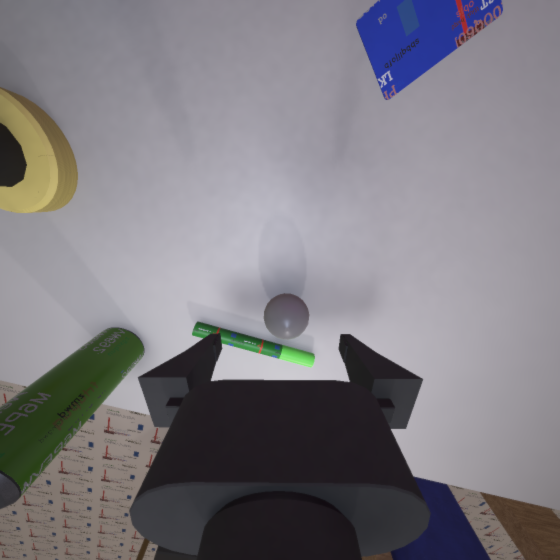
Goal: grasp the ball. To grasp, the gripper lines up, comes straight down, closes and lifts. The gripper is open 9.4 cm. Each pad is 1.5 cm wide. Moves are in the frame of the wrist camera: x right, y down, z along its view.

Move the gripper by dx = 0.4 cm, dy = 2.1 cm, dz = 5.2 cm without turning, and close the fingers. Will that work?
No.
